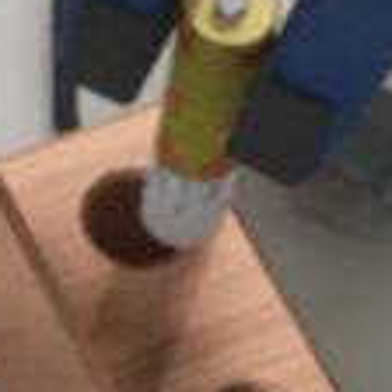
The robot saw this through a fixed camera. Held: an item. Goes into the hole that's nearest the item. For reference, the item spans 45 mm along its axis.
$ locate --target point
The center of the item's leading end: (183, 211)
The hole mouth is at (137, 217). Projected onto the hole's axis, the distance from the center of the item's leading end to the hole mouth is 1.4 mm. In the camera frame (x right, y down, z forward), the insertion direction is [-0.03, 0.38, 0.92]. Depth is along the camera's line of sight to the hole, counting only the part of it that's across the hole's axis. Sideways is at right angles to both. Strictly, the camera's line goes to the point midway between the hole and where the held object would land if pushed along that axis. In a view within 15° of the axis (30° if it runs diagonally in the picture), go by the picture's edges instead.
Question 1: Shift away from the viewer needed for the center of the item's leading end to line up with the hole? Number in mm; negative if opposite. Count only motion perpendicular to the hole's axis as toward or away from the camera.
-3

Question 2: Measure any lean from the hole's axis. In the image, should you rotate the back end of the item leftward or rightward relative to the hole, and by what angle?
Rightward, 6°

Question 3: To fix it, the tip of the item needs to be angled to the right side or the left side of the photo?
It needs to be angled to the left side.

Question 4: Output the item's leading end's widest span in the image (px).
82

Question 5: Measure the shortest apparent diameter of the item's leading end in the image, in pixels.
70

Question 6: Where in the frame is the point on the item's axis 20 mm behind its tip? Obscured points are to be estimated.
(203, 125)

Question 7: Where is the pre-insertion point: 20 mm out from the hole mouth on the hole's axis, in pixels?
(170, 137)

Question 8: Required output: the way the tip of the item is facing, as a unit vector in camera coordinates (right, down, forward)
[0.06, 0.41, 0.91]

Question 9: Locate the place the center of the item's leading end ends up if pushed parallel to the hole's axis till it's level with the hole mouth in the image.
(181, 216)

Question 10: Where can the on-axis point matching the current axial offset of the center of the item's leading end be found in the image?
(139, 212)
